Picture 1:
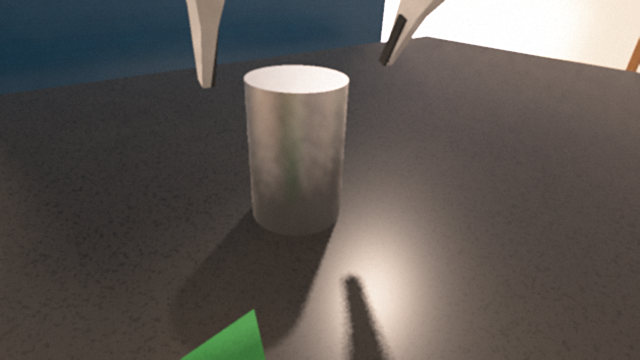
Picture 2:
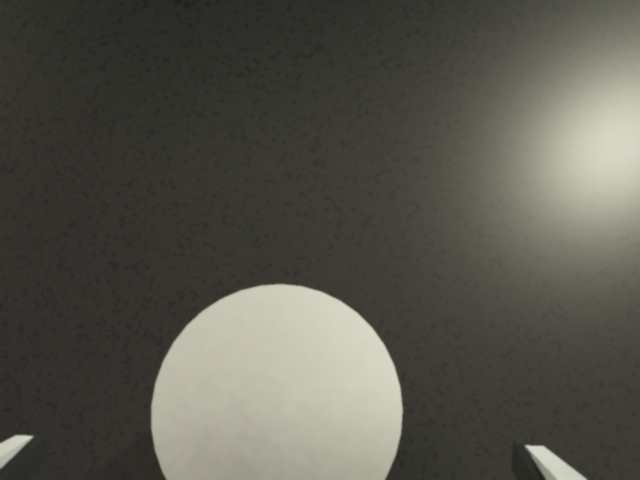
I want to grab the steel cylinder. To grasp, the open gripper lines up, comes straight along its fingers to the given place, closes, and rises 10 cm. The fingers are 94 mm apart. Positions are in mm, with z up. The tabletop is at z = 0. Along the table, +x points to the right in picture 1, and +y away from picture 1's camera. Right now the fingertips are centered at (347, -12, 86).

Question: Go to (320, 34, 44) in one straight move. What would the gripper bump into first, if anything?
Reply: Nothing
